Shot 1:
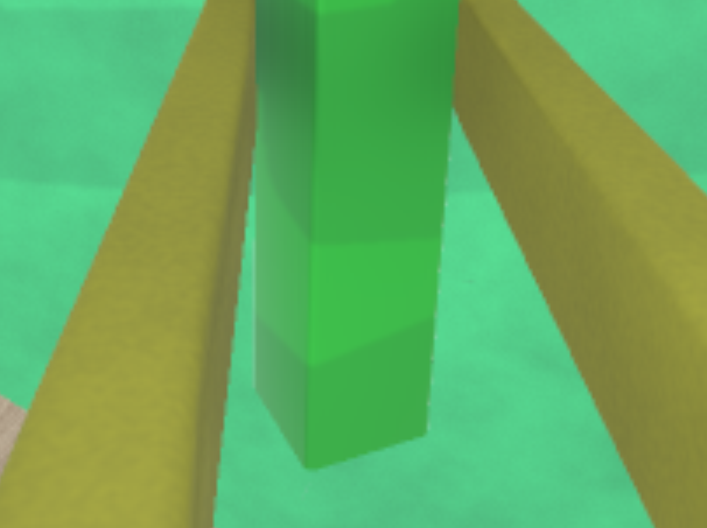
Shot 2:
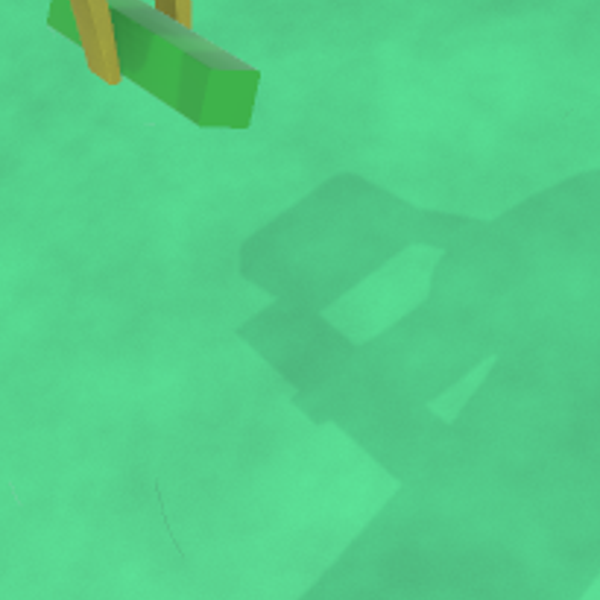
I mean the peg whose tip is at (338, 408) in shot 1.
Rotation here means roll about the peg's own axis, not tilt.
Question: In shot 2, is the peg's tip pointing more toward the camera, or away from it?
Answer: Toward
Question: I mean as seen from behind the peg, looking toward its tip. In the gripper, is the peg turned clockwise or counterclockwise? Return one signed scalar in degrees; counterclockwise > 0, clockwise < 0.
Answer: +22.5
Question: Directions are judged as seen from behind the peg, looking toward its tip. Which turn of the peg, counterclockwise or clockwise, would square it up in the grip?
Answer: Clockwise
